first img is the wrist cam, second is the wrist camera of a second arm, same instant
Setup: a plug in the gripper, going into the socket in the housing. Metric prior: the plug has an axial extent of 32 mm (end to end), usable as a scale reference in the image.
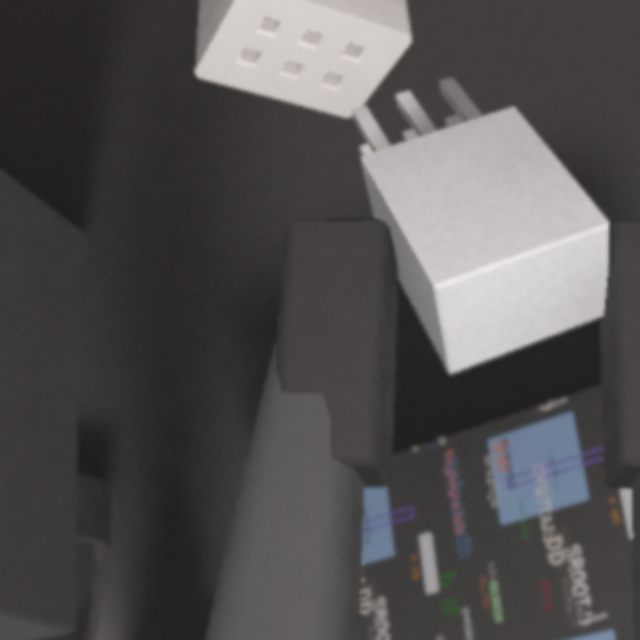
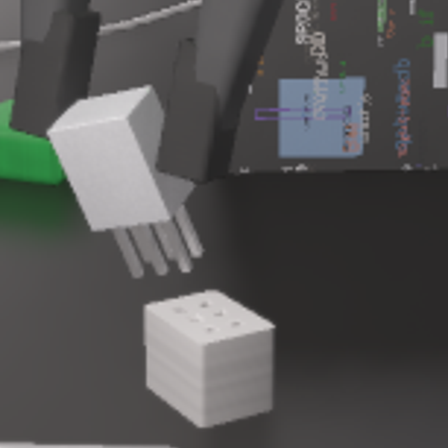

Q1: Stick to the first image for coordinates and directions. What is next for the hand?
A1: Swing the plug's rear end 14° to the left and 17° further from the camera, pivoting on its tip. Roll it 35° clockwise, as seen from its rear end. Move the plug 10.8 mm to the left and 5.4 mm nearer to the camera. Then guide it straight in.

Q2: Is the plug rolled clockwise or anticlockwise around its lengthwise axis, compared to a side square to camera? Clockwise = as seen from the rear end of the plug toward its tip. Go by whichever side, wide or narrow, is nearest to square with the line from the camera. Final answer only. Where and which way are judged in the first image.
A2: Clockwise
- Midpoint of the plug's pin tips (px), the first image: (406,117)
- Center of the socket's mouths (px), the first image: (302,55)
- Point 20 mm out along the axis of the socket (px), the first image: (309,200)
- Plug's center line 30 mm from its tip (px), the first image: (518,285)
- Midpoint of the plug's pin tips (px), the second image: (168,264)
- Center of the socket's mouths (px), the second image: (208,316)
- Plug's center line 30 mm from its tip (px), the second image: (104,119)
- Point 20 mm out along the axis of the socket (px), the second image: (207,206)
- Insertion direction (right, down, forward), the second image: [0.03, 0.96, 0.27]
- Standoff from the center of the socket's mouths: 5.9 mm
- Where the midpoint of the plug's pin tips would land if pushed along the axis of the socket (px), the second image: (169,295)
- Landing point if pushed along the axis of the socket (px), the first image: (401,79)

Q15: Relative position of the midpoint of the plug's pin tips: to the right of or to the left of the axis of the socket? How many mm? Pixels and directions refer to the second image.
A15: Left, 6.8 mm

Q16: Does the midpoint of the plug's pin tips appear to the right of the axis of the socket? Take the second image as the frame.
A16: No
